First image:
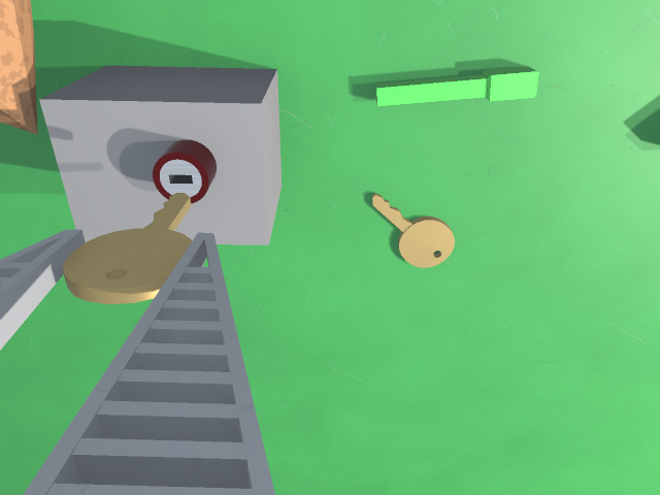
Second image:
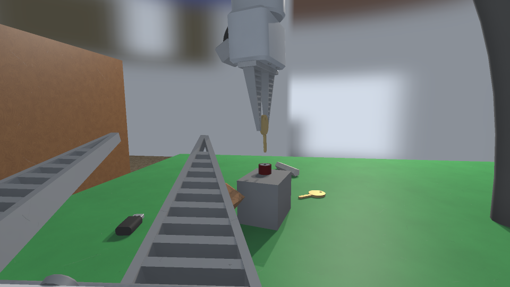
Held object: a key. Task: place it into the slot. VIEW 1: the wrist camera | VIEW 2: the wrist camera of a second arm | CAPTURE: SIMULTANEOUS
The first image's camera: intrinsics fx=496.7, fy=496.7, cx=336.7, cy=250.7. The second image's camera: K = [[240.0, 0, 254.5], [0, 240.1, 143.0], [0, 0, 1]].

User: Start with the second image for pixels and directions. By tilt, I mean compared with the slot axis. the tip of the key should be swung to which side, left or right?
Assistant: left
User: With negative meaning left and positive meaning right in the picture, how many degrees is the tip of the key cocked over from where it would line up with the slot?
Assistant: 2°
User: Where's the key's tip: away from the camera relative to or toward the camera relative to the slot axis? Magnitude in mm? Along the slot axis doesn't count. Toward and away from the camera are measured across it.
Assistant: Away, 4.5 mm
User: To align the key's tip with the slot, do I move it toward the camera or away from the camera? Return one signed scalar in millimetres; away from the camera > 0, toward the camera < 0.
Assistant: -4.5
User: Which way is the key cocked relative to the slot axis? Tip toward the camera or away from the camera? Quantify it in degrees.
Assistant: Away, 1°
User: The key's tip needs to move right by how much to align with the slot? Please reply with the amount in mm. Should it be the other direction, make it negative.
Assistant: -0.2
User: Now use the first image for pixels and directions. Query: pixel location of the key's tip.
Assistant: (181, 197)
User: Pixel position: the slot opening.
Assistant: (180, 179)
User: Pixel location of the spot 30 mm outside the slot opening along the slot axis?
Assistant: (150, 224)
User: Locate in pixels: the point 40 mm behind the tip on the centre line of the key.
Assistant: (126, 271)
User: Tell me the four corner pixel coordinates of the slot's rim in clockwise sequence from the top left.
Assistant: (168, 174), (191, 175), (192, 183), (170, 183)
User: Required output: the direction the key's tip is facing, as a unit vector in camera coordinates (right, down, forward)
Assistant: [0.01, -0.49, 0.87]
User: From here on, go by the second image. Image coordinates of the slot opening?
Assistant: (264, 164)
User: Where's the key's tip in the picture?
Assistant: (265, 152)
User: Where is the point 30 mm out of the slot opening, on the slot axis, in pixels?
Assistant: (265, 141)
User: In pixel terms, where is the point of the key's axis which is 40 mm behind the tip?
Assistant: (264, 122)
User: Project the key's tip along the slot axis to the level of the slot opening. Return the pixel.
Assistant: (265, 163)
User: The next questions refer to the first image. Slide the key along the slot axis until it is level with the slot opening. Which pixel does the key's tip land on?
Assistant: (194, 175)
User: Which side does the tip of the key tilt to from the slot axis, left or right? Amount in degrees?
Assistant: Right, 1°
